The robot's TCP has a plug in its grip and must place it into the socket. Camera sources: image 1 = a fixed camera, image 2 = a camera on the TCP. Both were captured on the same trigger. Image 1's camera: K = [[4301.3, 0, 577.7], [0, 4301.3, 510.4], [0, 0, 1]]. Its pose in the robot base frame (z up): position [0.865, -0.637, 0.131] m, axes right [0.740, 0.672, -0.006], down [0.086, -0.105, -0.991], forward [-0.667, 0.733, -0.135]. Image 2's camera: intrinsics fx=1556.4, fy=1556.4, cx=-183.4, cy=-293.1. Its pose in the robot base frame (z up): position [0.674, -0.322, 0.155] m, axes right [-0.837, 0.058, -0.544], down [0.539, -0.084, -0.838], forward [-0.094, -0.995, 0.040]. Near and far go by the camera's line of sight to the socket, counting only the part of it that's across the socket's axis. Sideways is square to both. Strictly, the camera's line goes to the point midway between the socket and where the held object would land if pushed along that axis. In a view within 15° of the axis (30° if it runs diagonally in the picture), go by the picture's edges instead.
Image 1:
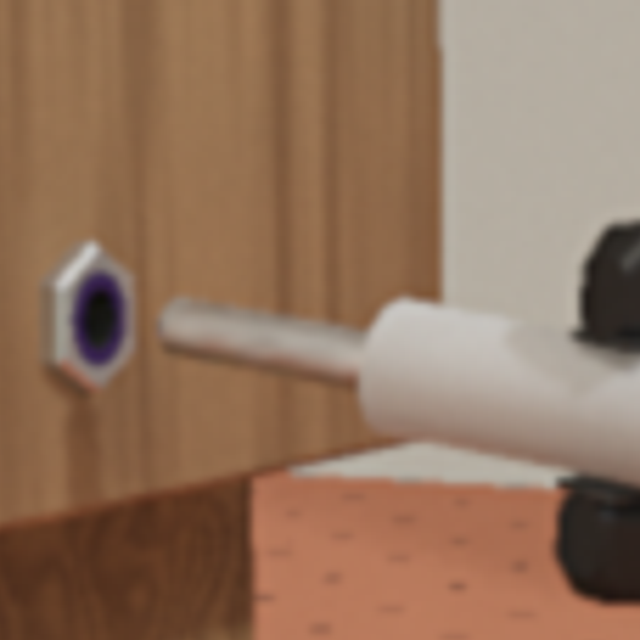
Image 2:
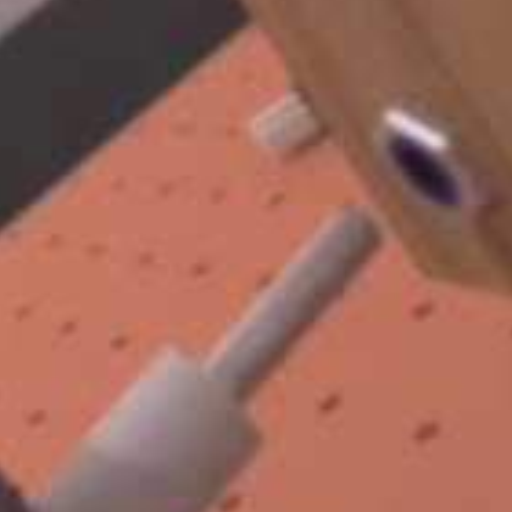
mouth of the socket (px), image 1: x=99, y=319
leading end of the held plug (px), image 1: x=169, y=324
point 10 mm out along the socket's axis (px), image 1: x=221, y=324
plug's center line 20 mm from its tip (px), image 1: x=421, y=372
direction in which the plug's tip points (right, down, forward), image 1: [-0.87, -0.18, 0.46]
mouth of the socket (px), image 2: x=423, y=171
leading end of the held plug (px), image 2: x=365, y=220
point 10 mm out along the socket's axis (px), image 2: x=333, y=251
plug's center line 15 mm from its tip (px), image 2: x=239, y=366
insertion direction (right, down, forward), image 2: [0.80, -0.50, 0.33]
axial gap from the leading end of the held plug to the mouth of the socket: 6.1 mm
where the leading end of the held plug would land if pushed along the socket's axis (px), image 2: x=419, y=172
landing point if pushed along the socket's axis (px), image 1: x=94, y=321
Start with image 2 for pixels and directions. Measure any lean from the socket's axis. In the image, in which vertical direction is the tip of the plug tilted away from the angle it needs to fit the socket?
Up
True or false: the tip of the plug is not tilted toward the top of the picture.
False
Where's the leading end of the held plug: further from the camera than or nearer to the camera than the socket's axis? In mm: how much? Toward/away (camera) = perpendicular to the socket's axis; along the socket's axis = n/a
further, 0.6 mm
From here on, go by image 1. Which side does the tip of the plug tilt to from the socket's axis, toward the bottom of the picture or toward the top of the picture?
up
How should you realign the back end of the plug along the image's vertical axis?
Tilt it up
